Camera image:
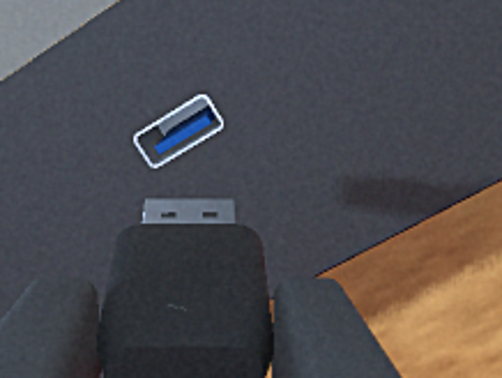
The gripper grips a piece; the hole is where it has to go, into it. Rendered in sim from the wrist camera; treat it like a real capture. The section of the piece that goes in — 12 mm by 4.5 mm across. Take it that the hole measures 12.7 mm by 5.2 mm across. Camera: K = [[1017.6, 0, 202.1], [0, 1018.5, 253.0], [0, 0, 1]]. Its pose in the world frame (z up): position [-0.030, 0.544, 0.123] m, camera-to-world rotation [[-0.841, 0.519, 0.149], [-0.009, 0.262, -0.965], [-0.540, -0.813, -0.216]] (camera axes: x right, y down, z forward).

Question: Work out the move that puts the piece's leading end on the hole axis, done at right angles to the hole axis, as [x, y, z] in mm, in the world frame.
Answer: [1.0, -0.2, 8.2]
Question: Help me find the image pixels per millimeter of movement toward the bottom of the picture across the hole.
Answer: 6.5
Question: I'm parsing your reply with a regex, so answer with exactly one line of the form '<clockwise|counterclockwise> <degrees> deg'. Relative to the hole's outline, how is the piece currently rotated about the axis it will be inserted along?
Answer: clockwise 34 deg
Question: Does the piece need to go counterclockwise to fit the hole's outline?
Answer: Yes
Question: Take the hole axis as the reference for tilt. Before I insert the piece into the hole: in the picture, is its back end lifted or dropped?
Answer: Dropped
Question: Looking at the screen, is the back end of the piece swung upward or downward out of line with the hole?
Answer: downward
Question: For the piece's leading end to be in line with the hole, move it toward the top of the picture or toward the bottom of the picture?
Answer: Up
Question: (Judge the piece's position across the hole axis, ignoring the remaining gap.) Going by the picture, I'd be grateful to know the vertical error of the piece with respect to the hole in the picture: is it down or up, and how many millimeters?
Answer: Down, 6 mm
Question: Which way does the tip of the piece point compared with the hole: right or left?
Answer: Left
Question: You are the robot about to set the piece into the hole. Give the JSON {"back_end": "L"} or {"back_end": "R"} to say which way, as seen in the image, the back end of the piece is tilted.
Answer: {"back_end": "R"}
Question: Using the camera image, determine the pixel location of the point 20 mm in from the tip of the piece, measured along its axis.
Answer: (187, 282)
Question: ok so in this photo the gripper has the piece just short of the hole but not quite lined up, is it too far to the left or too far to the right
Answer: too far to the right
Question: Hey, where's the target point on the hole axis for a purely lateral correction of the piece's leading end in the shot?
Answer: (149, 166)
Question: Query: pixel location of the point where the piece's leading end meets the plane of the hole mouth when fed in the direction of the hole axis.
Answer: (213, 173)
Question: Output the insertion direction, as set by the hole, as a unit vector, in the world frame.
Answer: [-0.21, -0.98, 0.00]
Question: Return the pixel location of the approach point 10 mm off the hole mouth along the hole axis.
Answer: (163, 149)
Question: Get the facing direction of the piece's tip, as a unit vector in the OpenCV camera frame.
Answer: [0.00, -0.43, 0.90]
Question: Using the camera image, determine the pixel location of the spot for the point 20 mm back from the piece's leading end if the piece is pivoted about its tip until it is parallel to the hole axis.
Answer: (156, 270)
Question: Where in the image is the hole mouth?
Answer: (178, 131)
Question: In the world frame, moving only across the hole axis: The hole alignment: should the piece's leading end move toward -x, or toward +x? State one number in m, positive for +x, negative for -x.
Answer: +0.001
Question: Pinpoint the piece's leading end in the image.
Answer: (189, 213)
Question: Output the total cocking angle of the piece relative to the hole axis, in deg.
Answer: 11
